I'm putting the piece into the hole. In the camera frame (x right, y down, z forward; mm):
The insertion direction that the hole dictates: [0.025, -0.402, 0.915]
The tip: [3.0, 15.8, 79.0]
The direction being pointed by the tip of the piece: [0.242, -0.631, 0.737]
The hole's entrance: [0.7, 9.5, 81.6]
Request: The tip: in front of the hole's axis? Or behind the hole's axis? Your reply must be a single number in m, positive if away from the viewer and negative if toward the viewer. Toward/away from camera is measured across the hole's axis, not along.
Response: 0.0048
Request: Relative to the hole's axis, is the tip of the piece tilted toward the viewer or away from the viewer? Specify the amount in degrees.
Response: Toward, 17 degrees
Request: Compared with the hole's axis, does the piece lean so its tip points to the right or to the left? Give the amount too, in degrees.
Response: Right, 13 degrees
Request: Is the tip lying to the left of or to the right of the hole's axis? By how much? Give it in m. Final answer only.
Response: Right, 0.0025 m
